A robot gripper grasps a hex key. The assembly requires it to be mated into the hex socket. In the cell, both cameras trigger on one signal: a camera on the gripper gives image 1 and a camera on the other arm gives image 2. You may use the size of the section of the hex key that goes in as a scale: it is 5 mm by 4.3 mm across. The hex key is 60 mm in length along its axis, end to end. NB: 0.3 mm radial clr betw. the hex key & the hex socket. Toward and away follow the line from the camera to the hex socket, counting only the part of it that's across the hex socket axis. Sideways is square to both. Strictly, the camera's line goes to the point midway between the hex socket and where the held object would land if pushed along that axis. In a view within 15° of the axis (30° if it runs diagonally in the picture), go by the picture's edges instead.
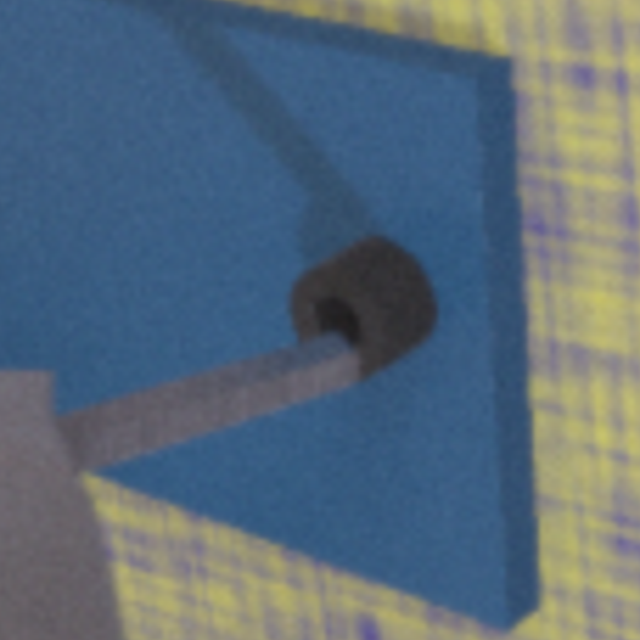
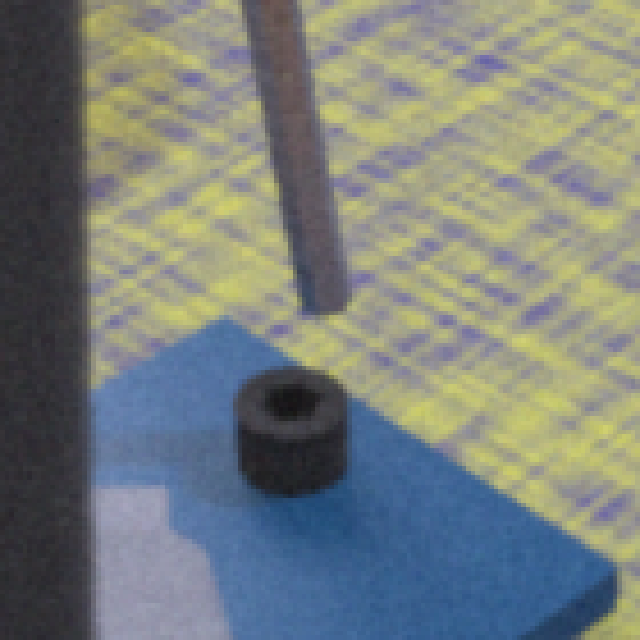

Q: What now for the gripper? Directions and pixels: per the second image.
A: Tilt the hex key's back end 8° to the right and 9° nearer to the camera, pivoting on its tip. Twist it 3° clockwise, as seen from its back end. Shift the hex key 4 mm to the left and 5 mm nearer to the camera. Then guide it straight in.
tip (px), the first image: (337, 361)
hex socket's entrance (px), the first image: (336, 325)
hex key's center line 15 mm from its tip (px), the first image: (211, 400)
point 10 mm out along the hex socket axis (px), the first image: (258, 373)
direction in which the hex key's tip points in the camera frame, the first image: [0.67, -0.20, 0.72]
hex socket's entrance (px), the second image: (291, 401)
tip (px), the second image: (327, 307)
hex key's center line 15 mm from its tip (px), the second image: (298, 156)
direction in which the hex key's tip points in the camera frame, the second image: [0.16, 0.83, 0.53]
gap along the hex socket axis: 7 mm
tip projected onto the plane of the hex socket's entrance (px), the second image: (328, 367)
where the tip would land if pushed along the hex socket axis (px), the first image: (390, 327)
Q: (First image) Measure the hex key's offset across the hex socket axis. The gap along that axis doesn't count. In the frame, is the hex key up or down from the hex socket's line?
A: It's down from the line in the frame.
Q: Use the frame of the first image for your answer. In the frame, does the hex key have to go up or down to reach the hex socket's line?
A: It has to go up in the frame.
